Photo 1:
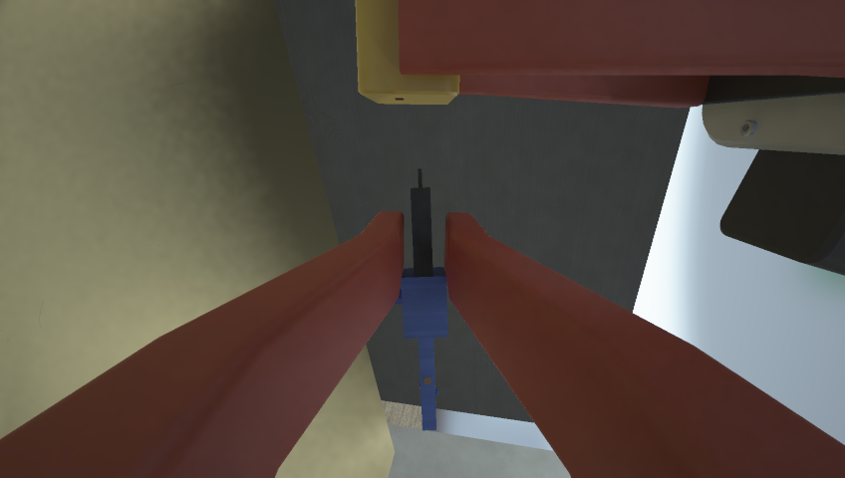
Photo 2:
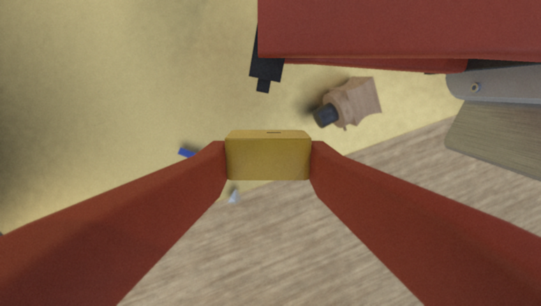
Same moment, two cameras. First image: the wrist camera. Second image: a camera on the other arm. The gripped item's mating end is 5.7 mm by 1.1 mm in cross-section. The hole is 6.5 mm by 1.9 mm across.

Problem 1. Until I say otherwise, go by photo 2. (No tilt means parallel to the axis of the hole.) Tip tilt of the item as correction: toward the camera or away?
As correction, the tip should be tilted 3° toward the camera.

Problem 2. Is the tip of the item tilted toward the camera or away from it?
away

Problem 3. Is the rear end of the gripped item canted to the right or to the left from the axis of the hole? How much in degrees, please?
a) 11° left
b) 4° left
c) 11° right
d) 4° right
c

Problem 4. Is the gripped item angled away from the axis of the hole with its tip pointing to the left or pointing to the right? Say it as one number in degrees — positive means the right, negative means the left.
-11

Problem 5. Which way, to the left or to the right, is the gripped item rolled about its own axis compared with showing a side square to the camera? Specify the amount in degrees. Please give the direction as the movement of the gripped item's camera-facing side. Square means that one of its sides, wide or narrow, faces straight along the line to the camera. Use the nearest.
Hard to tell from this view: somewhere between 28° left and 9° right. I'd look again from closer, or from another side.

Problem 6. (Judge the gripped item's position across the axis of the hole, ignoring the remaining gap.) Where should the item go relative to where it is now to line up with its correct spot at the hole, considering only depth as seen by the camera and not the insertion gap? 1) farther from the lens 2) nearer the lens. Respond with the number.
1

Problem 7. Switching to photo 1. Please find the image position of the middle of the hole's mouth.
[399, 99]

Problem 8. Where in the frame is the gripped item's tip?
[419, 169]

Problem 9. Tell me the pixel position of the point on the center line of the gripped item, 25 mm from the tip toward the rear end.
[422, 253]

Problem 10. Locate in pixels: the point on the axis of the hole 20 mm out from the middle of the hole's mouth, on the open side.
[399, 174]

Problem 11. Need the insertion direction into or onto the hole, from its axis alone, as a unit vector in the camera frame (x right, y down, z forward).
[0.02, -0.96, -0.29]

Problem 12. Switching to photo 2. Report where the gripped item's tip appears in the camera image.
[262, 92]

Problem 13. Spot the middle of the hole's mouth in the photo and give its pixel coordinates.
[273, 132]

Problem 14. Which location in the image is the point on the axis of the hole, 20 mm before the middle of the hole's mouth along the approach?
[274, 90]

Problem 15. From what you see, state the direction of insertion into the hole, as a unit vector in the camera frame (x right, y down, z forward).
[0.00, 0.96, 0.26]

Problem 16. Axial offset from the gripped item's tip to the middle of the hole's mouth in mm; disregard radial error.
19.0 mm

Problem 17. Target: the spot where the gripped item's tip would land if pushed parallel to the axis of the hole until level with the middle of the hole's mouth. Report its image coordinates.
[262, 134]

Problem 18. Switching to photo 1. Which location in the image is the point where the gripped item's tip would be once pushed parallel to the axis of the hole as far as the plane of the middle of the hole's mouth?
[420, 101]

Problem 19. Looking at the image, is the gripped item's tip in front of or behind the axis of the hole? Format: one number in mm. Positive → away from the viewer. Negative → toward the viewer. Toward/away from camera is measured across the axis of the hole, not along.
+5.2

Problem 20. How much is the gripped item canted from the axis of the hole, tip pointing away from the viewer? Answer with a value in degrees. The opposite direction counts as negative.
+11

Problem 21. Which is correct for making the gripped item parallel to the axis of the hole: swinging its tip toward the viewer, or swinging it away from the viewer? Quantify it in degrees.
11° toward
